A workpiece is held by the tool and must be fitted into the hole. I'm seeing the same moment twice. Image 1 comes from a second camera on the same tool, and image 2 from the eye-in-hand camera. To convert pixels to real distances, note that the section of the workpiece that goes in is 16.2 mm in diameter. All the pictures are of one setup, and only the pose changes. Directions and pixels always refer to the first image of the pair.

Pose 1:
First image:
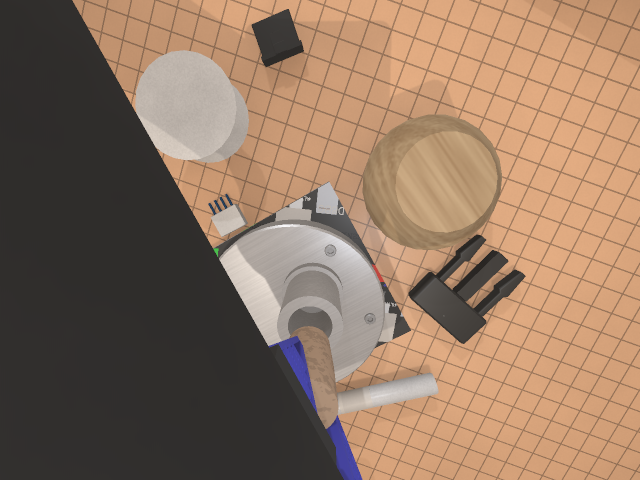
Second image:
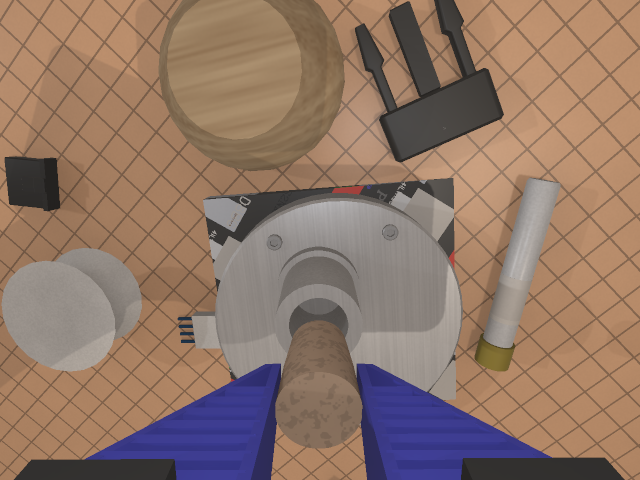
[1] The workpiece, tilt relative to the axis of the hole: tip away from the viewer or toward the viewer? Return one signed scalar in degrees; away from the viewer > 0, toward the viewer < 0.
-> 0
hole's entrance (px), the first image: (310, 326)
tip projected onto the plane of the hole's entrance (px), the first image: (310, 326)
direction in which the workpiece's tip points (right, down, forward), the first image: [0.01, -0.24, 0.97]

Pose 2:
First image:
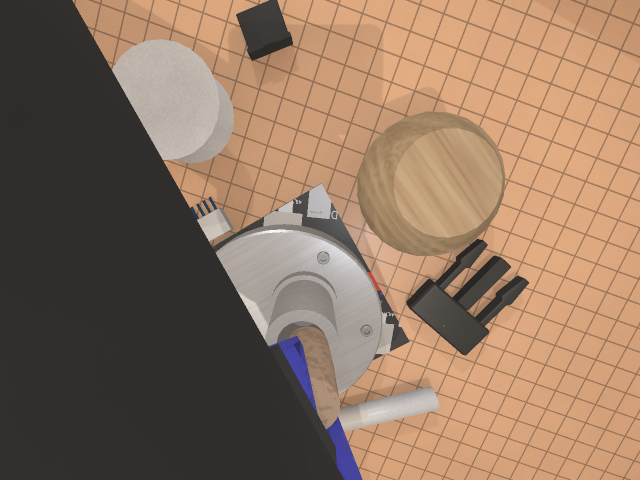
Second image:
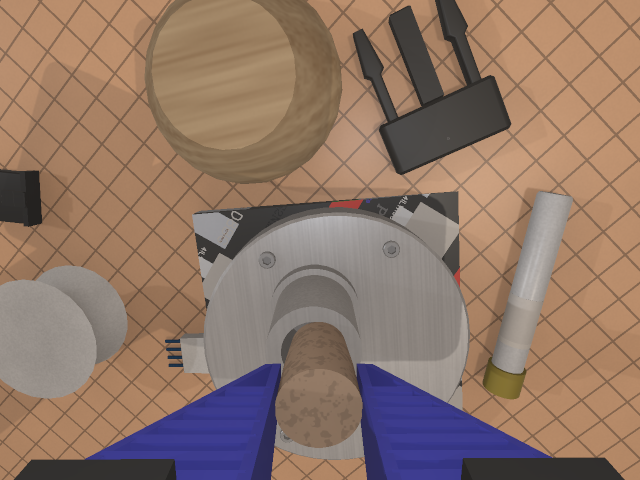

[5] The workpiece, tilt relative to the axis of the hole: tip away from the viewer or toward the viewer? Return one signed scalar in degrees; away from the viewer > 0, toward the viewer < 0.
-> 0
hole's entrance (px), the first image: (301, 343)
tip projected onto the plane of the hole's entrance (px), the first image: (307, 345)
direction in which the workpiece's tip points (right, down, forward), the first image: [-0.03, -0.23, 0.97]

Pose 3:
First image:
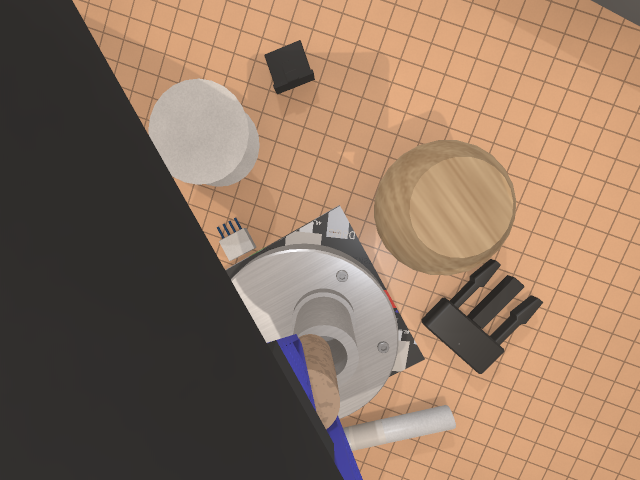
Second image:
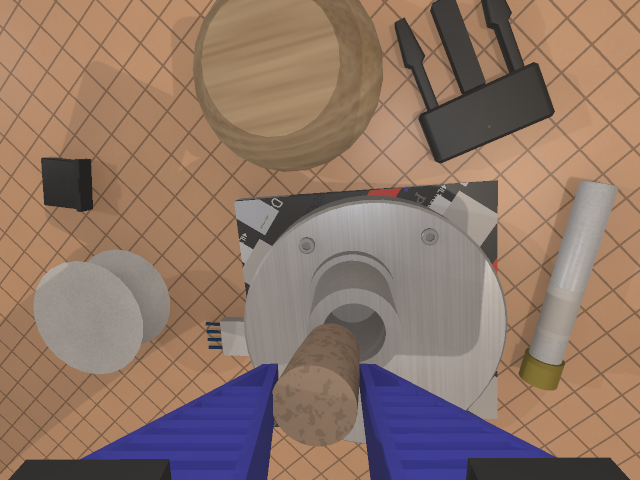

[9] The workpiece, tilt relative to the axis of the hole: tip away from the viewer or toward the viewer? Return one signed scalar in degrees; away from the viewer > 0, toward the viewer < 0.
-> 6
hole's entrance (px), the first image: (323, 357)
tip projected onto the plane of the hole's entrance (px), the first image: (310, 347)
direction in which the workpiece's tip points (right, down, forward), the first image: [0.01, -0.06, 1.00]

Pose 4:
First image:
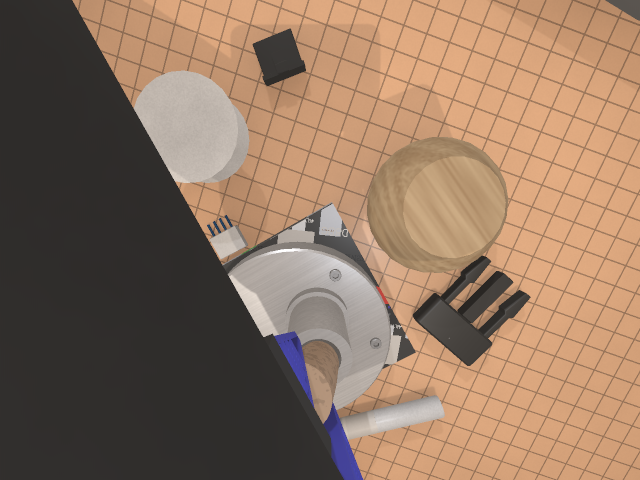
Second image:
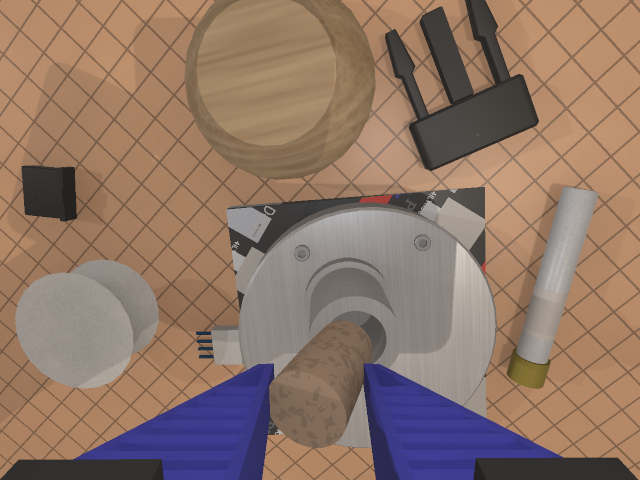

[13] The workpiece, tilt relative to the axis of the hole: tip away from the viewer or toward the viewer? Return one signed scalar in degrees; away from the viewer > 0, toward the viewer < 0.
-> 18
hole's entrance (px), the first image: (318, 359)
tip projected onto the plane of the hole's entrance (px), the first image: (318, 351)
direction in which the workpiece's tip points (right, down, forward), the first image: [0.19, 0.08, 0.98]

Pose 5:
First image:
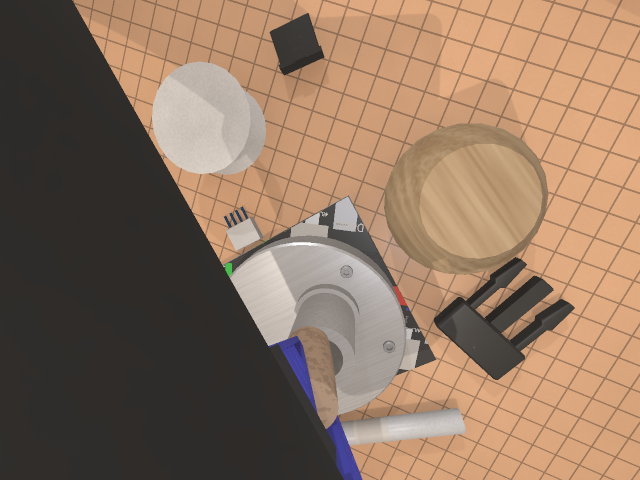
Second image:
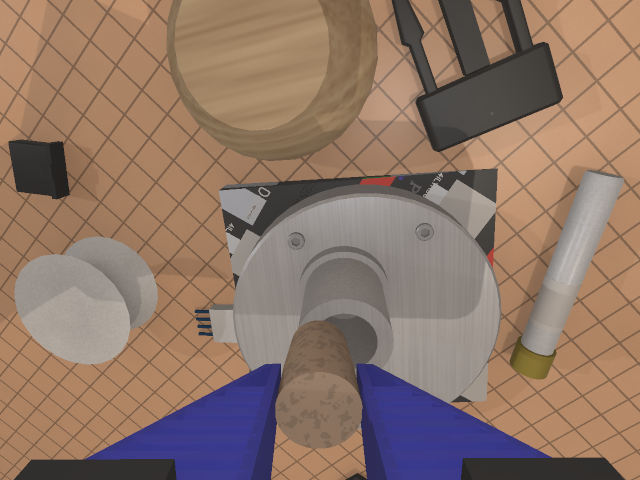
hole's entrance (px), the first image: (318, 359)
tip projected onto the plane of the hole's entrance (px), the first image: (309, 343)
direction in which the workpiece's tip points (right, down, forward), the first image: [0.01, -0.24, 0.97]
